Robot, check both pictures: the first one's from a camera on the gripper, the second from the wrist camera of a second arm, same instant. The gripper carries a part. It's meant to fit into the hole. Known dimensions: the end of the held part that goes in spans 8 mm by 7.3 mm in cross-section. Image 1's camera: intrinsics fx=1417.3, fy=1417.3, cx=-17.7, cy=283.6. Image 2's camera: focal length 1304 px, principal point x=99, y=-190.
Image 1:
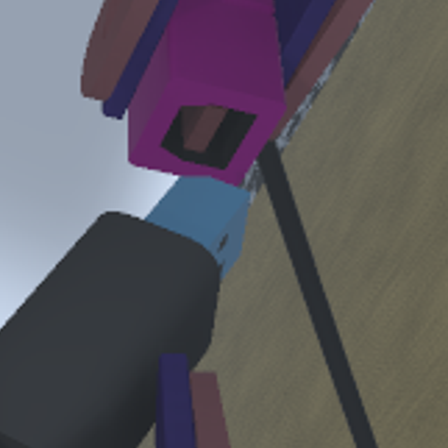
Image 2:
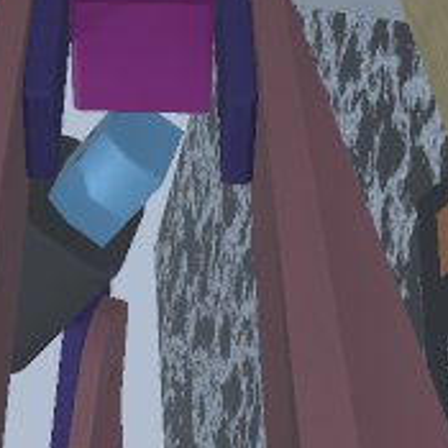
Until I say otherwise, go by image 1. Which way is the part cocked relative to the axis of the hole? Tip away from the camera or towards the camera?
Away

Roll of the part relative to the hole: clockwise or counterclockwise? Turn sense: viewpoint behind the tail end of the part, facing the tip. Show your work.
Across its tip, its midline runs from x=178, y=196 to x=246, y=222
Matched to the hole, that would run from x=181, y=188 to x=243, y=230
So it's rolled about 18° counterclockwise
=> Counterclockwise

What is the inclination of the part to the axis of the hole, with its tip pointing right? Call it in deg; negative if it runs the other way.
28
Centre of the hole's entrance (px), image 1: x=205, y=135
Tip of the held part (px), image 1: x=212, y=209
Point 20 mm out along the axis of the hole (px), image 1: x=216, y=289
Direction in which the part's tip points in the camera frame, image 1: [0.54, -0.58, 0.61]
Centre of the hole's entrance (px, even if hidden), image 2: x=143, y=59
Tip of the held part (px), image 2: x=144, y=134
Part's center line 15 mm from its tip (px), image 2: x=70, y=216
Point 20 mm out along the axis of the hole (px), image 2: x=142, y=201
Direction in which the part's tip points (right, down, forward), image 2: [0.49, -0.70, -0.52]
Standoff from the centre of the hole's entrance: 10.1 mm
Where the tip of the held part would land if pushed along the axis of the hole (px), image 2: x=144, y=59
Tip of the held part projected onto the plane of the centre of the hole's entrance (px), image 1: x=207, y=135
